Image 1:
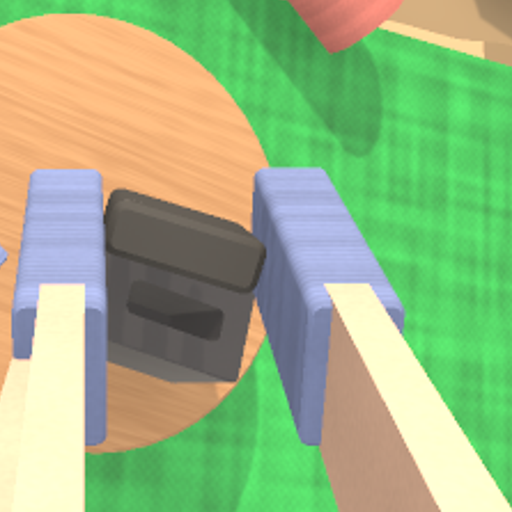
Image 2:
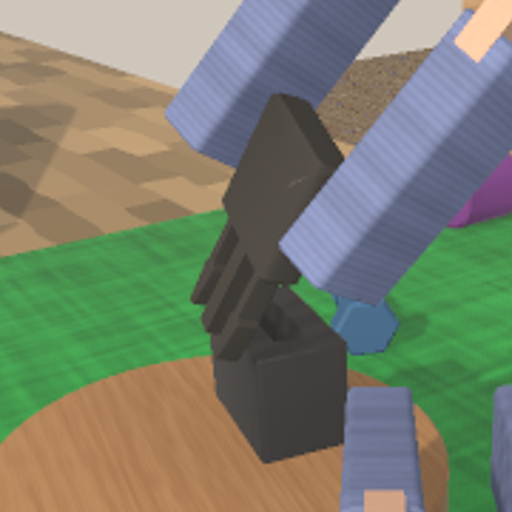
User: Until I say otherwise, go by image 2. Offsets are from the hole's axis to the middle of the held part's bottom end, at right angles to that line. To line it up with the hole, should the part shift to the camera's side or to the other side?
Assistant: the other side
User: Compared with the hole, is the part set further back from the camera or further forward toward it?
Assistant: Further forward
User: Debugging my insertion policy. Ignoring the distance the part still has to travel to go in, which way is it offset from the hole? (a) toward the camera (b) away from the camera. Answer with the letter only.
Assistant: a
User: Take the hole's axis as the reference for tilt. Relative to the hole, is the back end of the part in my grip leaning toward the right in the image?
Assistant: Yes
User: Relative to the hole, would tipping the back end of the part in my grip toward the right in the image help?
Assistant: No
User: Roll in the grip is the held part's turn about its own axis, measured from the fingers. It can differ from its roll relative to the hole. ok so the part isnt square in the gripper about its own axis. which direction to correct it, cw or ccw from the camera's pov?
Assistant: ccw
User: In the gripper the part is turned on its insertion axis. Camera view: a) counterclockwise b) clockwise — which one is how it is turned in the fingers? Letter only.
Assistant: b
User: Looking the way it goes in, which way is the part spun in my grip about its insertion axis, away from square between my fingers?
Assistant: Clockwise
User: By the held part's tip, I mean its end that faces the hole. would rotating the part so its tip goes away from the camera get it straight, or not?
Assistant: no
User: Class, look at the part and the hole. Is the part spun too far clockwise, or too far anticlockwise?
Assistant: anticlockwise
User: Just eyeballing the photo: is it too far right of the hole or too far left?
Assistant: It's too far left.
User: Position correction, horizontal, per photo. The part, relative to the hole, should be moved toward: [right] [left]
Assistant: Right
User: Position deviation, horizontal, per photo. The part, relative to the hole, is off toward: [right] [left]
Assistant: Left
